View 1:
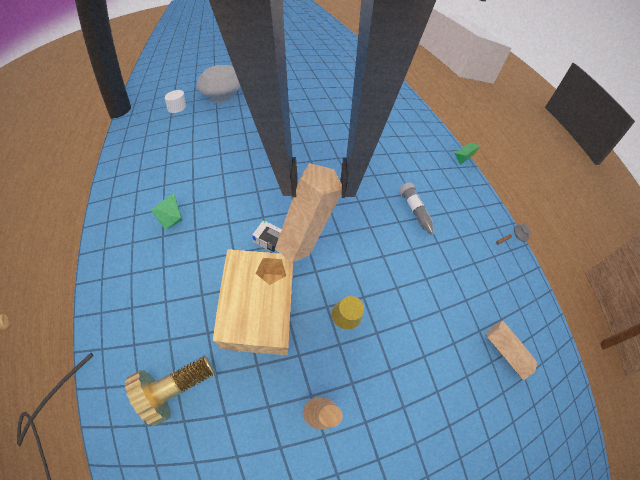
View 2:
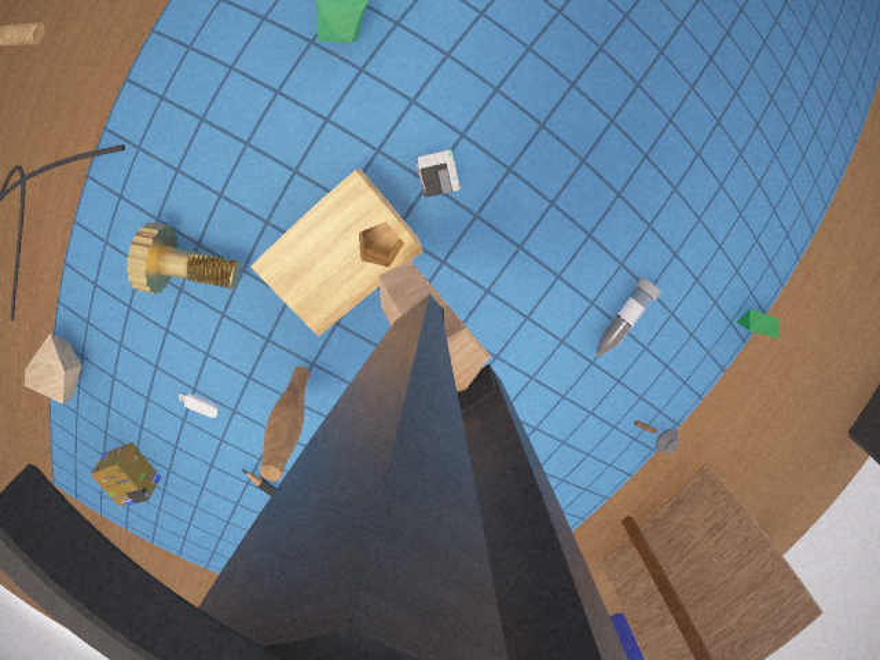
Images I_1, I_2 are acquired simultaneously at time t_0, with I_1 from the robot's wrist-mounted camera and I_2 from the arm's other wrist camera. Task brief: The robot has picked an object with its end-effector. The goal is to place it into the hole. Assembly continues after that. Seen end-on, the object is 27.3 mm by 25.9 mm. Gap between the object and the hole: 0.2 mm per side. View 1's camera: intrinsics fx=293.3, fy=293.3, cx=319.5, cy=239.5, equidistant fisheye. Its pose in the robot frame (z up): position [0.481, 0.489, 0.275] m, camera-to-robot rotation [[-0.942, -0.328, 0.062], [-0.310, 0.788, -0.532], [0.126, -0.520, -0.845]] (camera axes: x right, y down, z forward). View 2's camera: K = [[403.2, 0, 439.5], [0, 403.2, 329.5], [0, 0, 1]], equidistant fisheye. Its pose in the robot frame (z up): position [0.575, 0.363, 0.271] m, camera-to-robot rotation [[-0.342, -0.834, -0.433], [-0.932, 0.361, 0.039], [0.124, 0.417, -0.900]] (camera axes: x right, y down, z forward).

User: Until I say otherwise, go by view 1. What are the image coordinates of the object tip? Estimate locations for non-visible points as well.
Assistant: (292, 248)

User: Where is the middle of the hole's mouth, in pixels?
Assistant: (271, 270)

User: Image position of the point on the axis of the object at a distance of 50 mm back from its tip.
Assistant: (311, 204)

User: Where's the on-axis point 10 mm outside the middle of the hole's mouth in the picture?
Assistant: (270, 265)

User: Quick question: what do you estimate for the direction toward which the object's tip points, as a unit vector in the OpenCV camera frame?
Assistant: [-0.32, 0.59, 0.74]

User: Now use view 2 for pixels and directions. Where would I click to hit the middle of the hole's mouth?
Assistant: (379, 245)

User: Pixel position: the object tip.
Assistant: (402, 286)

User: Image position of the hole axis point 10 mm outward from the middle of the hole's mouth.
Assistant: (379, 249)

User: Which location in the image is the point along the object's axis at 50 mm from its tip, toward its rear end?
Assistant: (433, 333)

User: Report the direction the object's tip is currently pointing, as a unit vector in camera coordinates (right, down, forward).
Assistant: [-0.33, -0.47, 0.82]

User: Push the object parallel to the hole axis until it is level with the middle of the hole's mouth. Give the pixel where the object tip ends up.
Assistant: (399, 265)

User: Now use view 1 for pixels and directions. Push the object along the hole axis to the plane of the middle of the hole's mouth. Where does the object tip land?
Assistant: (290, 270)

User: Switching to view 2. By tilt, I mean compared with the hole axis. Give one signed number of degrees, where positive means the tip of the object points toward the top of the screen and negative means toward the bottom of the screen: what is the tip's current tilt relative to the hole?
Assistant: 4.6

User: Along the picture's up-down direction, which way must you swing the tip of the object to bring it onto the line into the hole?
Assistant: Downward

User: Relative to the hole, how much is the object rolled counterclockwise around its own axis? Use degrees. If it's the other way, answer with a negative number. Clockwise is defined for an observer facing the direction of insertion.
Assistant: +0.6

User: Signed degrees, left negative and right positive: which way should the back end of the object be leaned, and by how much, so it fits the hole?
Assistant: -12.3°

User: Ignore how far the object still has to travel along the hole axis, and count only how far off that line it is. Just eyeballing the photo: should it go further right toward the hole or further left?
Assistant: It should go further left.

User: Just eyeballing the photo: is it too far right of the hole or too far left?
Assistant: It's too far right.

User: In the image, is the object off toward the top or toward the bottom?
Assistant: Bottom

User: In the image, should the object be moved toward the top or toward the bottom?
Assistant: Top

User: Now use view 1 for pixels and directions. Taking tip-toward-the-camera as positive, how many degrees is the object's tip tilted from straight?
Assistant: 6.4 degrees

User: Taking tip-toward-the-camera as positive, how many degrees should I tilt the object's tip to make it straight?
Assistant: -6.4 degrees
